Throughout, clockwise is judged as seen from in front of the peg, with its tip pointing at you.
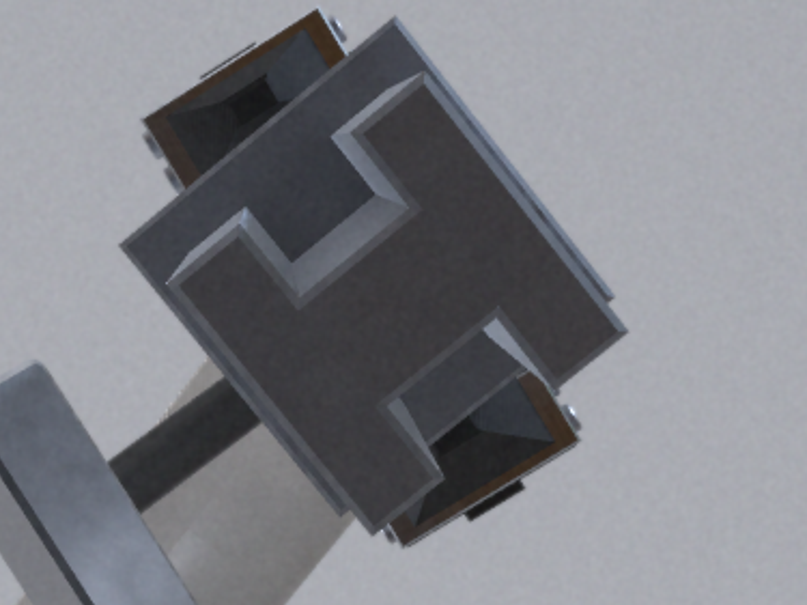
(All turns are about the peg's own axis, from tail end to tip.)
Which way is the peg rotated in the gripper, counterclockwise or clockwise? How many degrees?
Counterclockwise, 7°
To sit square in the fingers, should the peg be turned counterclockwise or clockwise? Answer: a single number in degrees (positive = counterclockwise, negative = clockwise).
-7
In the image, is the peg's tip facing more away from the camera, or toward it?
Toward
